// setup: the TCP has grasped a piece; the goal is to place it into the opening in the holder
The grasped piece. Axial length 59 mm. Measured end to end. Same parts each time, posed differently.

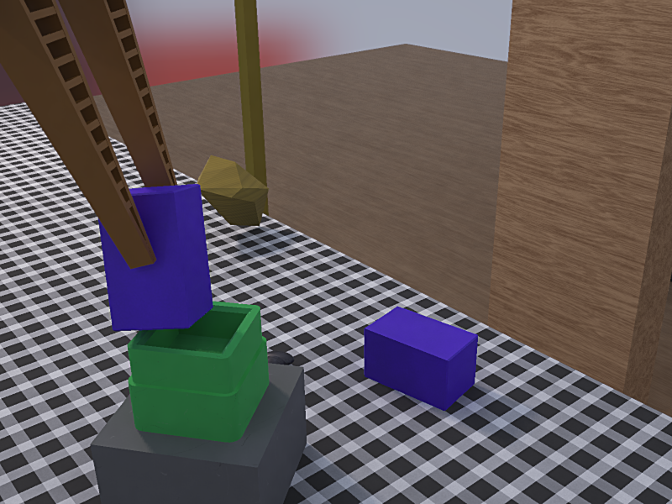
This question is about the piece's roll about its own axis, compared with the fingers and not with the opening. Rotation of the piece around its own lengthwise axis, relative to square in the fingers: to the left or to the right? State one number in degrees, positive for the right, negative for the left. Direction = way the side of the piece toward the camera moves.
1
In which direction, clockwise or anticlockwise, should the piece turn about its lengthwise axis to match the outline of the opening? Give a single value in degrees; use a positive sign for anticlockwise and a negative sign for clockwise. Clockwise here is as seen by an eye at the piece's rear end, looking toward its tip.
-5
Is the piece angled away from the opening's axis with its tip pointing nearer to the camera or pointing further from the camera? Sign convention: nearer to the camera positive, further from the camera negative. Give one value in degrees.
16
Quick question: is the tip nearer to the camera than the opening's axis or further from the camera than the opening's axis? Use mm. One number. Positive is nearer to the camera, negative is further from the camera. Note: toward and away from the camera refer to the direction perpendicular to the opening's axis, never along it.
1.1

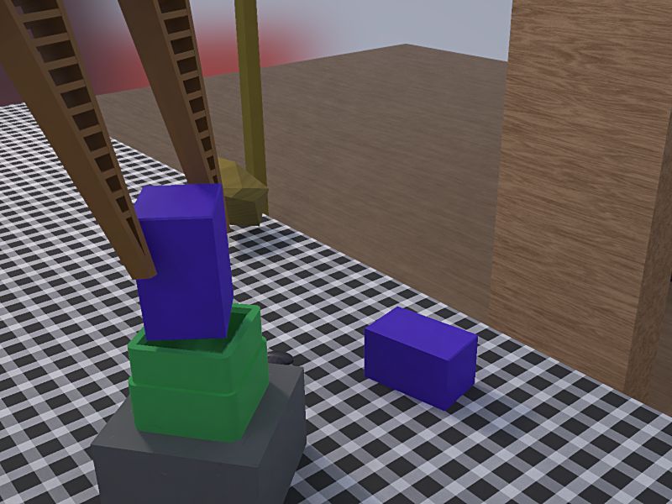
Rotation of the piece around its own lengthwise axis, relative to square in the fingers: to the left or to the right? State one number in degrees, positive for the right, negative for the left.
31
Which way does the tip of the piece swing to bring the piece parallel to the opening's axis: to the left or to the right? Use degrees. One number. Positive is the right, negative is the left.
-1
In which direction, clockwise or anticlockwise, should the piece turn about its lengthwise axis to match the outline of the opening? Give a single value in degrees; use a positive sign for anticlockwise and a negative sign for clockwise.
-14
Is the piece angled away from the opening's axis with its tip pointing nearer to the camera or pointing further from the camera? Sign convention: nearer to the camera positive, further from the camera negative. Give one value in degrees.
-3
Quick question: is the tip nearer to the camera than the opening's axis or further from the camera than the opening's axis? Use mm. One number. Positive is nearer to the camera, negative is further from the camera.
1.9

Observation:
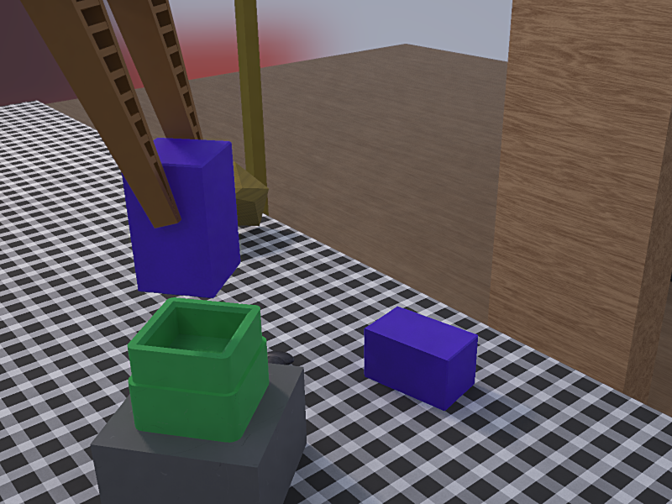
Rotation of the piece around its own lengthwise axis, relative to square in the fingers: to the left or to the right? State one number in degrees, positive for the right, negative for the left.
0
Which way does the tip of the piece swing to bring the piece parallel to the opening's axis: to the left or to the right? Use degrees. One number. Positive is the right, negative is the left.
0
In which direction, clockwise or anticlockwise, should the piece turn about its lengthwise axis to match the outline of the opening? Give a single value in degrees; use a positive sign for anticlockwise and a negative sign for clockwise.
0
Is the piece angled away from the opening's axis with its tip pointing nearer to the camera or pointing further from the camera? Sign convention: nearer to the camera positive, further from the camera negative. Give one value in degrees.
0
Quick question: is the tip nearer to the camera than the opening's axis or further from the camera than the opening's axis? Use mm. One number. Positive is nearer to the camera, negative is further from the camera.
0.0

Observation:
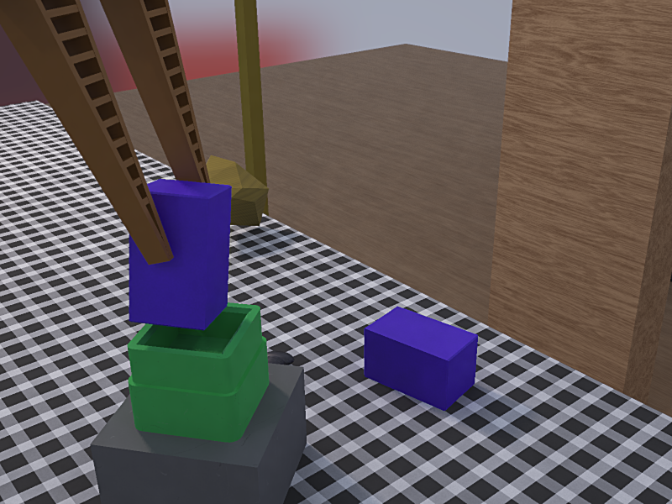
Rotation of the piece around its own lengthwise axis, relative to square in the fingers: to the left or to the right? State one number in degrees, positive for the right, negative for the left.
10
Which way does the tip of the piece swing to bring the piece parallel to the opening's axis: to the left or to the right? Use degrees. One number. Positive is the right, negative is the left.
7
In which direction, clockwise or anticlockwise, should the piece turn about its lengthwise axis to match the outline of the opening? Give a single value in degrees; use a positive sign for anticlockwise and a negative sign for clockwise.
-4
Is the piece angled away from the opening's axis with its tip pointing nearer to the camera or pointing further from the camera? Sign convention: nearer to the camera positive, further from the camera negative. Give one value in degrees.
9
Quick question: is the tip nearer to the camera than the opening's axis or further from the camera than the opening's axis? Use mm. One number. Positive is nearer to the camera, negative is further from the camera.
-2.7
